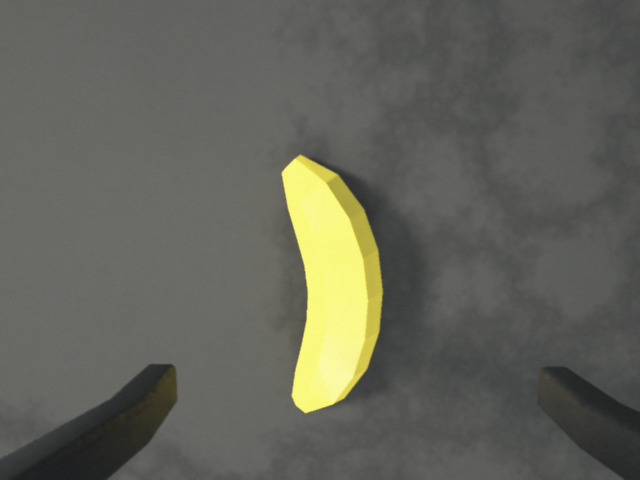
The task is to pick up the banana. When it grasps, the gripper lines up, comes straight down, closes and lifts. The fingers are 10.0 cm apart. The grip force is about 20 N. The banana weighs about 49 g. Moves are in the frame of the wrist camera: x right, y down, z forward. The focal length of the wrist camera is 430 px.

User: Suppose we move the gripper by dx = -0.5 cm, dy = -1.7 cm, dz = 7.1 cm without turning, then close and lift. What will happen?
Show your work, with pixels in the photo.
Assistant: Open fingertips: [218, 292] and [445, 294]
Their height above the table: 0.2 cm
Way in: clear.
The fingers overlap it by 2.4 cm from their tips.
Width at the pads: 3.0 cm
Once gripped, the pads press on it head-on.
Weight: about 49 g
Center of mass: [334, 291], 0.5 cm horizontally from the middle of where it's gripped
The pads can hold that.
Answer: It's held firmly, and lifts cleanly.
